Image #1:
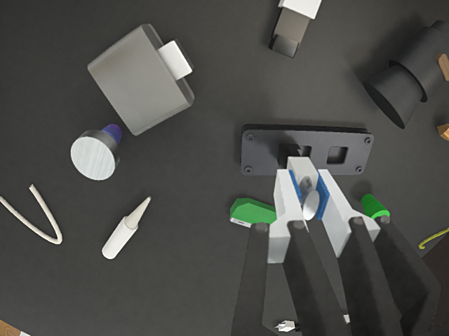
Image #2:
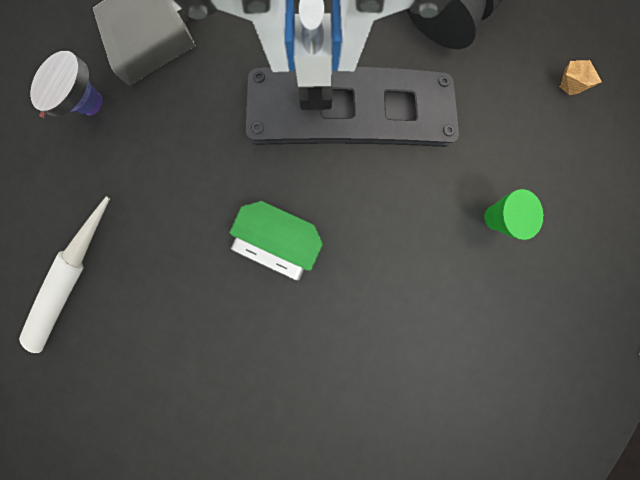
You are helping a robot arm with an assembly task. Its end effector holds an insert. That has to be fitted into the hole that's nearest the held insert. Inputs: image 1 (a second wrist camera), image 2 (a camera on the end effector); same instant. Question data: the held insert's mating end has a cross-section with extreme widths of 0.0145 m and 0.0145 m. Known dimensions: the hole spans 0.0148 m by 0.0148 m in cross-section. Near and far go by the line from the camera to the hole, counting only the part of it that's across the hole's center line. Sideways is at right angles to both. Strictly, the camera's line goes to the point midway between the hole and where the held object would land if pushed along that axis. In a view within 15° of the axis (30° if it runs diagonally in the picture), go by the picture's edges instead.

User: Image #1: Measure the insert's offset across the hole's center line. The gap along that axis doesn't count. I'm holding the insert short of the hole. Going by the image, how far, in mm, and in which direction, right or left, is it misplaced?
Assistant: 7.5 mm, left

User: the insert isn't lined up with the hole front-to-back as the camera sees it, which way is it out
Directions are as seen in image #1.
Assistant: forward, toward the camera

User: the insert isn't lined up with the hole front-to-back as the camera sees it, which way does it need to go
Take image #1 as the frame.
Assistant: back, away from the camera

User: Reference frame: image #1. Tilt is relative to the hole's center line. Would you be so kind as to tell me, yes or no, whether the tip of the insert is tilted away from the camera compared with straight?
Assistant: Yes
